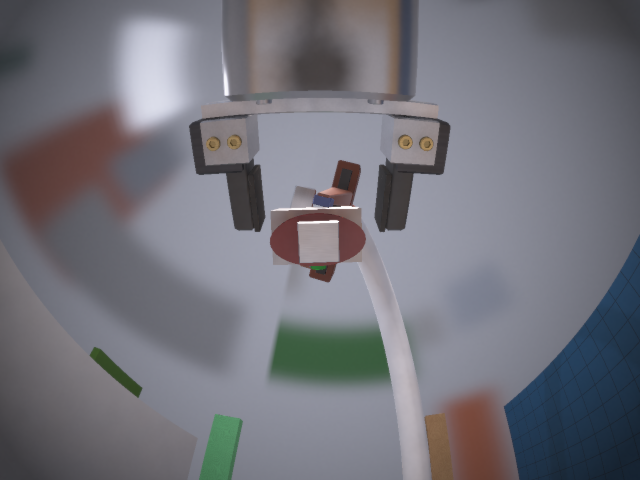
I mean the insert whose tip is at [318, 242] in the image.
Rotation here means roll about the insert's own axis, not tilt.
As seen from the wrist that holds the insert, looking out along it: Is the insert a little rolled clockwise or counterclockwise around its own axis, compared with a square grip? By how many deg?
clockwise, 16°
